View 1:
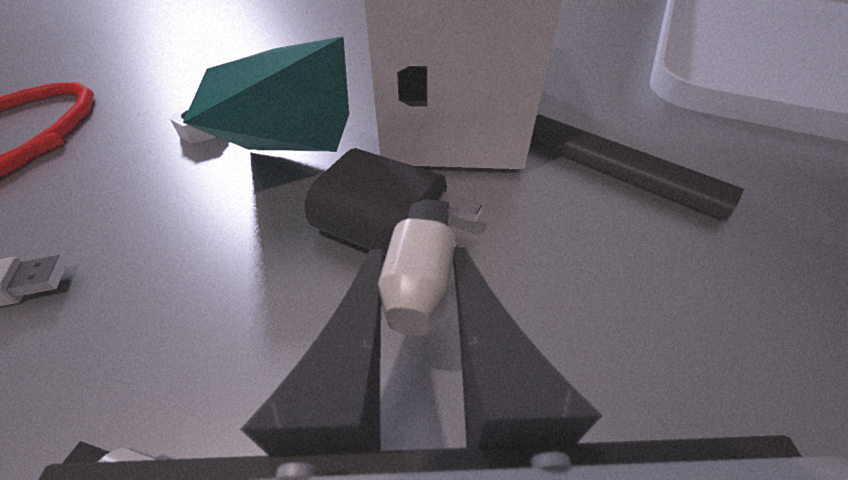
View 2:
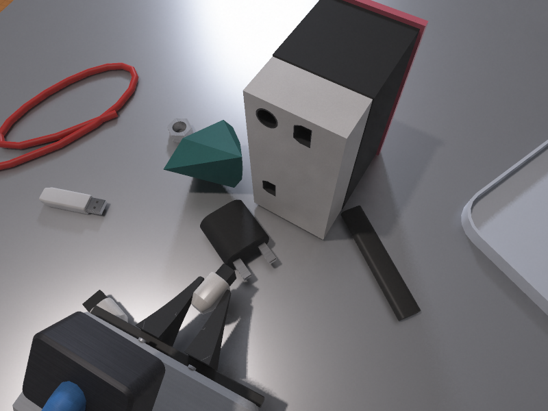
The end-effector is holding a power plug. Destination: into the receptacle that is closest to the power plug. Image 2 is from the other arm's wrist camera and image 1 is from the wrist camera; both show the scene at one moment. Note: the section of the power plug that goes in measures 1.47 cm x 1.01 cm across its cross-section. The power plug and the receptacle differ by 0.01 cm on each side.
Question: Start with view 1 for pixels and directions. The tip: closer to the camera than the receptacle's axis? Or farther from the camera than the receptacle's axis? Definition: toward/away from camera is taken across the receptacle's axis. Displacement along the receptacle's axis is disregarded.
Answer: Farther
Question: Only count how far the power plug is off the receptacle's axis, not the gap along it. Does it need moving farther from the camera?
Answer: No.
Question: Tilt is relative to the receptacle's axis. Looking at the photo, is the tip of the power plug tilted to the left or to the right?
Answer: To the right.
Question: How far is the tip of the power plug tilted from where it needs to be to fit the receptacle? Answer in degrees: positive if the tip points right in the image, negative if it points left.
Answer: +6°
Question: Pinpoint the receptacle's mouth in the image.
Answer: (412, 86)
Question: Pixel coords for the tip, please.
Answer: (429, 219)
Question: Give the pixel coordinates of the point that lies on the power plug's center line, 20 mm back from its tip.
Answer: (417, 276)
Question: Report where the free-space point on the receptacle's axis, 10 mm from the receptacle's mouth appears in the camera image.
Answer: (410, 99)
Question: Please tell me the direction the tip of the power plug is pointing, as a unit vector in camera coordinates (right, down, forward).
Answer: [0.16, -0.72, 0.67]
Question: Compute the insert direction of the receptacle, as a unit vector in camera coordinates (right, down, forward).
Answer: [0.06, -0.73, 0.68]
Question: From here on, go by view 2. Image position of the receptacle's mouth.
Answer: (269, 187)
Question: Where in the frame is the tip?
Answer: (230, 270)
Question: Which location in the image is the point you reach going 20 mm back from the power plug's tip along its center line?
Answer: (210, 293)
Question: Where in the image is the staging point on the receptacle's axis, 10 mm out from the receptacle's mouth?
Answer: (261, 197)
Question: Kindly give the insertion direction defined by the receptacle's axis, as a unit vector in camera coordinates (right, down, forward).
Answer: [0.52, -0.75, 0.40]
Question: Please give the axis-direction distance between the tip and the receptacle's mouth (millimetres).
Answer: 66
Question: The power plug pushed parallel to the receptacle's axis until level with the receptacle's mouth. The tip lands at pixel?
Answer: (280, 197)
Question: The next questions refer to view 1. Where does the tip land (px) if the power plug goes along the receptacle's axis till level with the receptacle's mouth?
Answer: (438, 101)
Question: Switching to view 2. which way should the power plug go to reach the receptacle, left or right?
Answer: left
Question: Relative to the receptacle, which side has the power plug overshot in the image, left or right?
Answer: Right
